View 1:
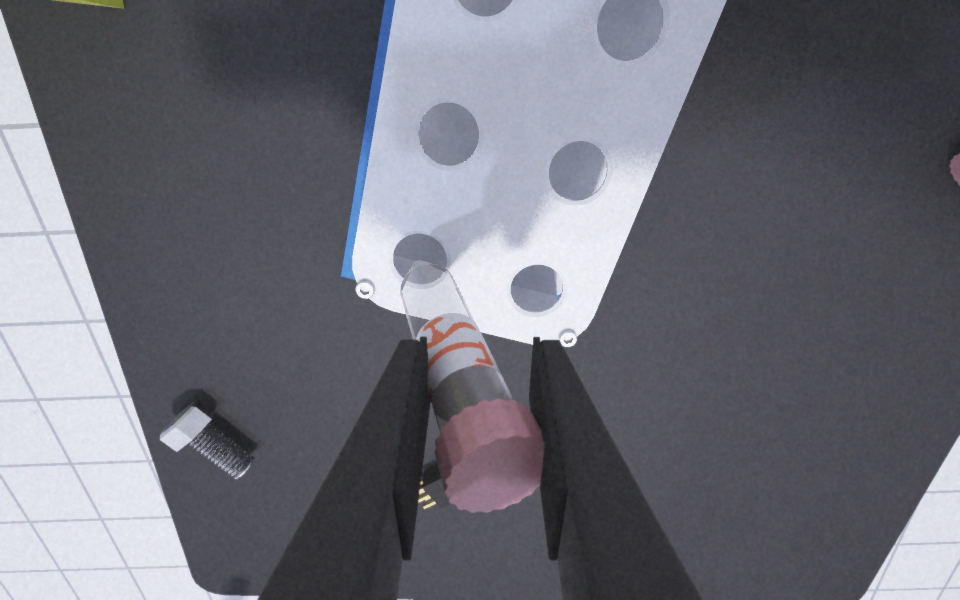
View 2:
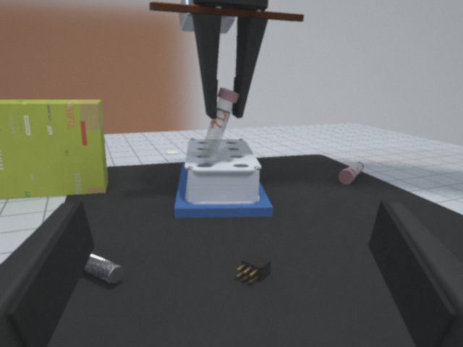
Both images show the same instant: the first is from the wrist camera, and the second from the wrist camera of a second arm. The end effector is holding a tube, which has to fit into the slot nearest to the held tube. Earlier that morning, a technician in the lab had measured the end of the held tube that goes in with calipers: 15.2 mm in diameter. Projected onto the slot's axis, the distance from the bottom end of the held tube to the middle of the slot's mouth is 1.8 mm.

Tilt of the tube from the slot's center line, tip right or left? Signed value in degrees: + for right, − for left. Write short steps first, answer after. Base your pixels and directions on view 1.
Tip at (418, 265)
50 mm back along its center line: (462, 377)
If it were straight, that would be at (389, 356)
The difference has a component of 76.8 px right
At about 4.91 px/mm, that's 76.8 / 4.91 = 15.6 mm
Its tail end leans asin(15.6 / 50) = 18° that way, so its tip points left
Final answer: -18
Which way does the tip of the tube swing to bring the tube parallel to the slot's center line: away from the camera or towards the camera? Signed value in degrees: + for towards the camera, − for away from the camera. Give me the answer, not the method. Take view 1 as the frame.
-2
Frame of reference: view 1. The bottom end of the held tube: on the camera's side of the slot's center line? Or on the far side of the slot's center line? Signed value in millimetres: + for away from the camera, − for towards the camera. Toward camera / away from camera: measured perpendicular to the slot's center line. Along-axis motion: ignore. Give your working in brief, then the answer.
View 1: tip at (418, 265), slot at (419, 260)
View 2: tip at (204, 163), slot at (204, 164)
Let g be the gap along the axis, d the offset away from view 1's camera, and s the offset to the right in view 1
s ≈ 0.3 mm
In view 1 it looks 1.5 mm out along the axis: 0.37 g + 0.93 d = 1.5
In view 2 it looks 1.5 mm out along the axis: 0.96 g - 0.27 d - 0.02 s = 1.5
Solving: g = 1.8 mm, d = 0.9 mm
Final answer: 0.9
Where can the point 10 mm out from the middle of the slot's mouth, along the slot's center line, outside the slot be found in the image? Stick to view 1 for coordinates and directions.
(415, 273)
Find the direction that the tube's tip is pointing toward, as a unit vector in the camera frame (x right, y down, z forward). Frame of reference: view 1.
[-0.28, -0.52, 0.80]
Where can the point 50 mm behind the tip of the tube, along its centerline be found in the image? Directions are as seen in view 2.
(221, 116)
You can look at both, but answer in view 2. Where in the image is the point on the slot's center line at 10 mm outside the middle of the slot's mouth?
(204, 155)
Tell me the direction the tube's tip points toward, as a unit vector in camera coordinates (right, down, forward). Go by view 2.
[-0.34, 0.89, 0.30]
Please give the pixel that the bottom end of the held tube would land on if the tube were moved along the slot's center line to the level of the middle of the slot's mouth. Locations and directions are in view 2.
(204, 165)
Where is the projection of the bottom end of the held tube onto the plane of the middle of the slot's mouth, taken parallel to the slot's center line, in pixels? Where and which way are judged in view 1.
(419, 263)
